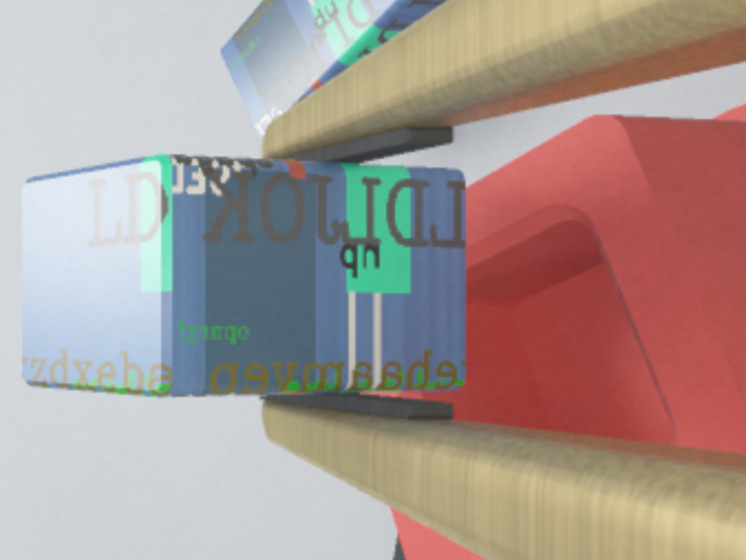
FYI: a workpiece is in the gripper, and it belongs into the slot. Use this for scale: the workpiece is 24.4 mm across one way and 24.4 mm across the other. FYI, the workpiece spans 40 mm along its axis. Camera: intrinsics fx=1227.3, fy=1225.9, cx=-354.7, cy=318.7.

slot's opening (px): (507, 370)
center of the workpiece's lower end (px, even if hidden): (372, 282)
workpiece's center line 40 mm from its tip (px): (87, 278)
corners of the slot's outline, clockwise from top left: (381, 306), (570, 210), (669, 452), (450, 515)
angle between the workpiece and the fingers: 72°
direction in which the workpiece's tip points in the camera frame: [0.95, 0.00, 0.31]
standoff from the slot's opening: 12 mm
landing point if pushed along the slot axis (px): (456, 282)
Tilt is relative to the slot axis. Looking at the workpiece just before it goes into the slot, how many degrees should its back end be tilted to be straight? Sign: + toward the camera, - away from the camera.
-5°
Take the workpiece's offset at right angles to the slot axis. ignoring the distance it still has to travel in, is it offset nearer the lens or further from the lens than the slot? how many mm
further from the lens, 7 mm
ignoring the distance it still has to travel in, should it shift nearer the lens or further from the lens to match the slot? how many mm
nearer the lens, 7 mm
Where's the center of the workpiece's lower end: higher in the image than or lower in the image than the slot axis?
higher
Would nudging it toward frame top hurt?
Yes
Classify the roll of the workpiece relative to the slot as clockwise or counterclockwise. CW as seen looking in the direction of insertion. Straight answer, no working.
clockwise
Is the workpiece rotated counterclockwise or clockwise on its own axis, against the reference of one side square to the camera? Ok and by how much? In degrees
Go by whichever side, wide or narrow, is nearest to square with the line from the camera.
counterclockwise, 2°
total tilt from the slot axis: 5°
